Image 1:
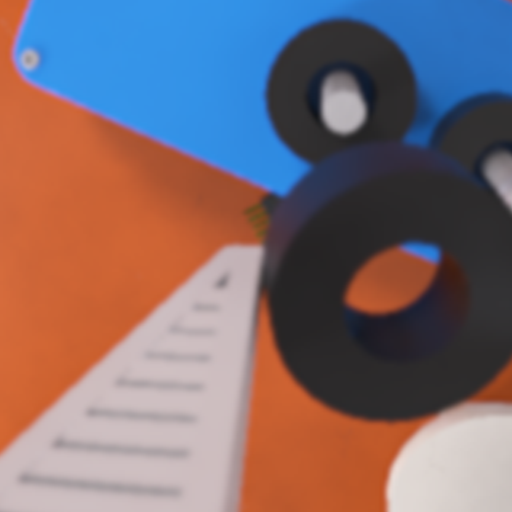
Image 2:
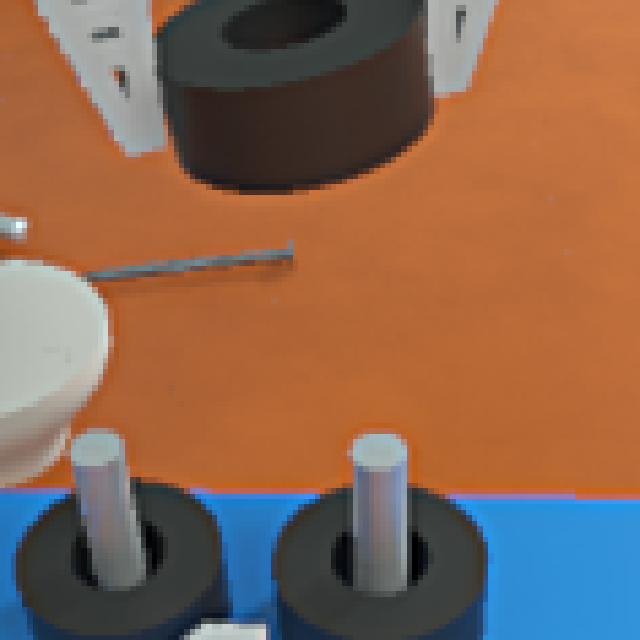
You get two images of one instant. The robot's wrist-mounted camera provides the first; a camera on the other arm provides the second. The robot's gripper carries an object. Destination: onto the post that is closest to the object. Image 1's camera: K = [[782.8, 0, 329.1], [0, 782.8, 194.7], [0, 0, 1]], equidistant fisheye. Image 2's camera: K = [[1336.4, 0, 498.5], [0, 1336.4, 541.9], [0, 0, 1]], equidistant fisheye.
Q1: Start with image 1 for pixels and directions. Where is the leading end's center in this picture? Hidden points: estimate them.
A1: (383, 260)
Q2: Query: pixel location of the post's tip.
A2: (343, 112)
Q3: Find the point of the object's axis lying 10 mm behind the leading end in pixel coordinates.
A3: (401, 291)
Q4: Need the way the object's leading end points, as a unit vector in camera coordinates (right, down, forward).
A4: [-0.15, -0.29, 0.95]
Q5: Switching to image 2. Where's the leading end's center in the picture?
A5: (304, 124)
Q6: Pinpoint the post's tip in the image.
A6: (378, 451)
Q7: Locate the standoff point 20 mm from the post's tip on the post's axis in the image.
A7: (377, 331)
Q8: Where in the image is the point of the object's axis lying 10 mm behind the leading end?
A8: (289, 50)
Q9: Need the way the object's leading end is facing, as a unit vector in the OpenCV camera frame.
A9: [0.09, 0.67, 0.74]
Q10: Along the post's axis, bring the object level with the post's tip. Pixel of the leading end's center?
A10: (316, 404)
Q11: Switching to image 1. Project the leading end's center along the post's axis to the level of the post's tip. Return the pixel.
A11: (366, 179)
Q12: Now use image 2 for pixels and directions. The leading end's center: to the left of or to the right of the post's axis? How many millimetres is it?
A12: left, 8.2 mm
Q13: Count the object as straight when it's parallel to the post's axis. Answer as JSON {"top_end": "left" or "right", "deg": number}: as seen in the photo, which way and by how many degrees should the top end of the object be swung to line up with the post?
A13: {"top_end": "right", "deg": 8}
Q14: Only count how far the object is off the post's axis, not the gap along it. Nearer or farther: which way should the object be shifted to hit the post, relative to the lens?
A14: Nearer
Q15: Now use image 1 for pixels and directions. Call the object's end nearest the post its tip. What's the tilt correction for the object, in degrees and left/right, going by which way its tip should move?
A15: 8° right
